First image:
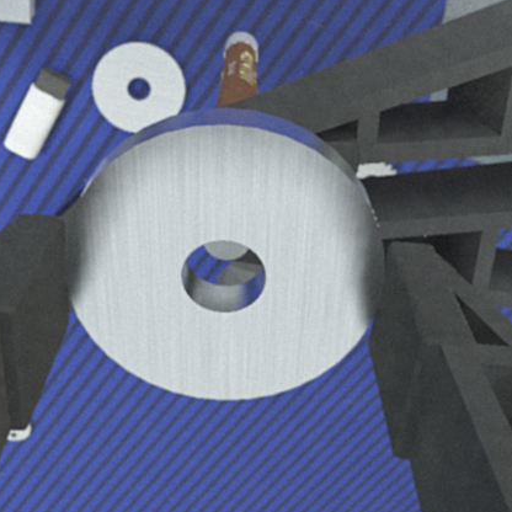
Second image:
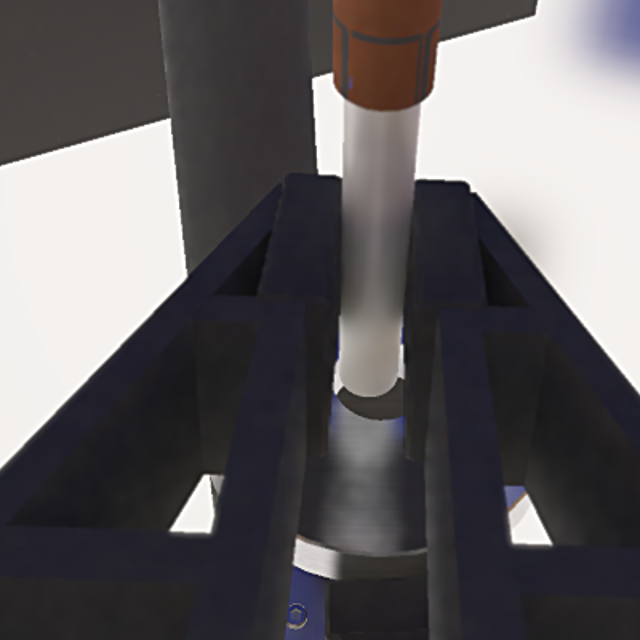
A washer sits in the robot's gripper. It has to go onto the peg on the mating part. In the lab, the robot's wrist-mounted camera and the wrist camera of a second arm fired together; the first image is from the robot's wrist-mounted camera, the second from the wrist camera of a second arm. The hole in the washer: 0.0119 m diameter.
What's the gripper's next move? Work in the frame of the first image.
It's lined up and straight, so push it straight on.

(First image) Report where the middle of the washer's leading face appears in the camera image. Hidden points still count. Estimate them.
(225, 252)

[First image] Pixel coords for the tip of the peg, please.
(226, 239)

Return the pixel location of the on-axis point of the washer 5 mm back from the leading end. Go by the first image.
(224, 270)

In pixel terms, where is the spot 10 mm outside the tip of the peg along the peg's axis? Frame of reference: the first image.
(224, 274)

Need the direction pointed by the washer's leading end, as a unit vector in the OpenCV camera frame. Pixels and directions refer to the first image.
[0.03, -0.48, 0.88]

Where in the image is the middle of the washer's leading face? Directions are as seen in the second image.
(380, 378)

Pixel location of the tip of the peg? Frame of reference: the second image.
(368, 372)

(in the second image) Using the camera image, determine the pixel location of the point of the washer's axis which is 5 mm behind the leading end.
(378, 402)

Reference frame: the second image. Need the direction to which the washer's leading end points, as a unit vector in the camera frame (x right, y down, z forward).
[0.05, -0.75, -0.66]

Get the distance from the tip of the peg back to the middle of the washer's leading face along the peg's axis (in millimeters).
1.4

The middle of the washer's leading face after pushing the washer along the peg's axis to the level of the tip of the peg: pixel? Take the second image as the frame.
(380, 371)

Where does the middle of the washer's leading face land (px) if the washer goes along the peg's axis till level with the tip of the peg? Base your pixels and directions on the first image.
(225, 247)
